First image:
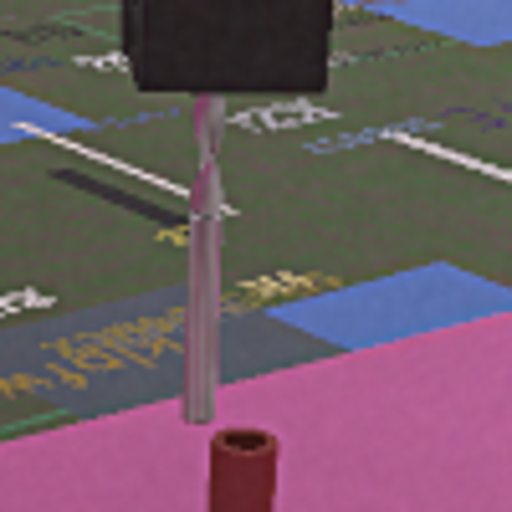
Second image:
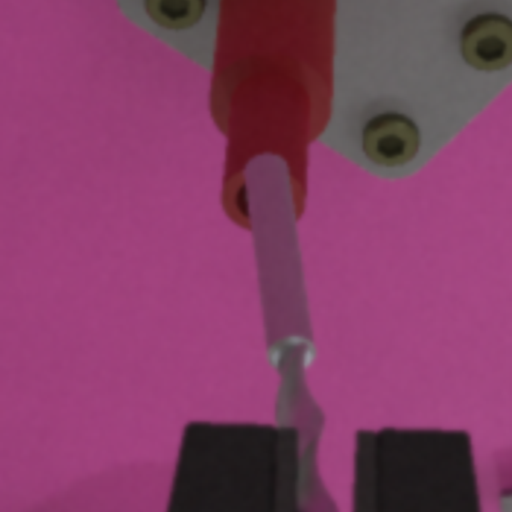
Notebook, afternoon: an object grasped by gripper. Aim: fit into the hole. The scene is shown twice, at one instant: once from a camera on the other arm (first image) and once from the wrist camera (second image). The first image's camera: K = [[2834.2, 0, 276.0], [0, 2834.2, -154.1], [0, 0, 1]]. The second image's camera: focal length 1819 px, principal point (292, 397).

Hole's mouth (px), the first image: (245, 440)
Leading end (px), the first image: (198, 420)
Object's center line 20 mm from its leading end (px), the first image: (204, 240)
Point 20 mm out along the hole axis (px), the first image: (257, 268)
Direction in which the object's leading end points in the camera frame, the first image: [-0.04, 1.00, 0.07]
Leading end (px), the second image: (265, 168)
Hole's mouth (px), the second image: (263, 200)
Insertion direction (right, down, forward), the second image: [0.04, -0.71, 0.70]
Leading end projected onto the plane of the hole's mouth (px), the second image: (267, 152)
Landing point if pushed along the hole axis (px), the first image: (197, 439)
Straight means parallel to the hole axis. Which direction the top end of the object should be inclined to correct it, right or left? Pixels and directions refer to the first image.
It should be inclined to the right.
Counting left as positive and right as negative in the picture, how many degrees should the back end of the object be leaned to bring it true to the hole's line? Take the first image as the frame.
-2°
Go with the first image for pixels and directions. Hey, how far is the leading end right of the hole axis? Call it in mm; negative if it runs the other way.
-5
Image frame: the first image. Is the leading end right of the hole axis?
No
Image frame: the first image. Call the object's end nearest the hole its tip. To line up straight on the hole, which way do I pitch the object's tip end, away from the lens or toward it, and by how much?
Away from the lens, 7°
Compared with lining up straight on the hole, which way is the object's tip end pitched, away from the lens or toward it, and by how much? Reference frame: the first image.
Toward the lens, 7°
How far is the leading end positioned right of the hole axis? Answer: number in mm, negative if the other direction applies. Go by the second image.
0
